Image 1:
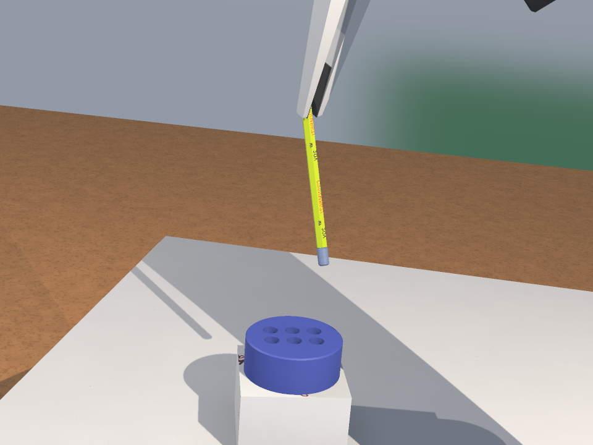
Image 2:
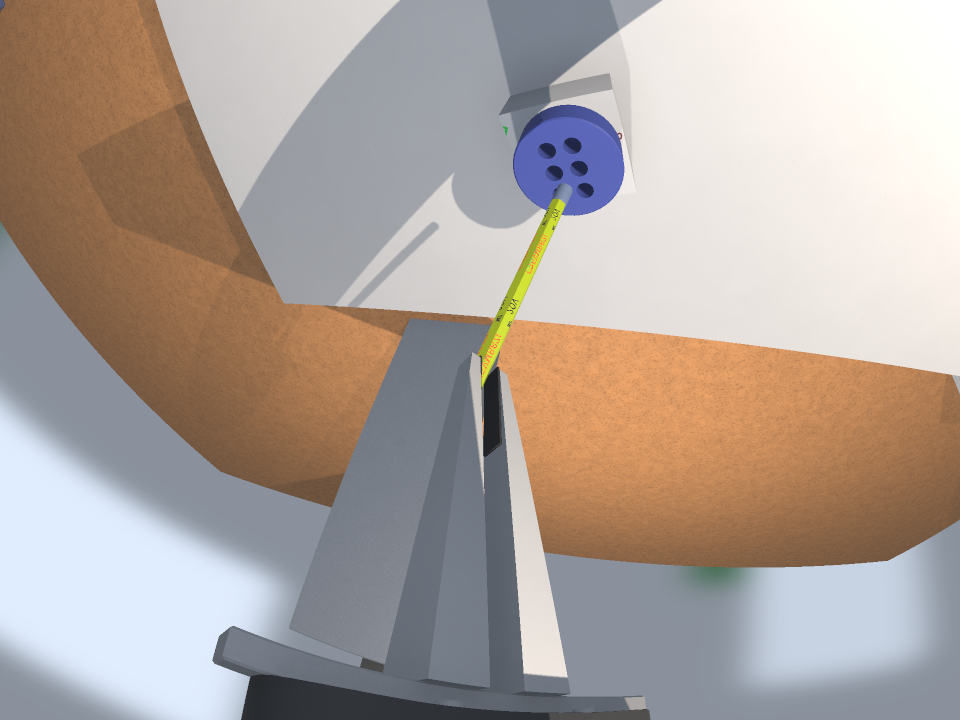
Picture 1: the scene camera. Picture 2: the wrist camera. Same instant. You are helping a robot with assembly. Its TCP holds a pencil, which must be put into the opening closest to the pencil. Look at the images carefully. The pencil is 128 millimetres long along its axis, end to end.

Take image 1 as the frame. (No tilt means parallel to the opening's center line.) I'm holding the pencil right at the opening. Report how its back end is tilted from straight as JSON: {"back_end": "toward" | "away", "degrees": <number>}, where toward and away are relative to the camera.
{"back_end": "away", "degrees": 14.8}
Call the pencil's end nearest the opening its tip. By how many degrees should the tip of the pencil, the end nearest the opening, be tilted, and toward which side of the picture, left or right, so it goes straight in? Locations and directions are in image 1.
11.3° to the left
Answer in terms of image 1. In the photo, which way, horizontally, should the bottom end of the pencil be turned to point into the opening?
Left
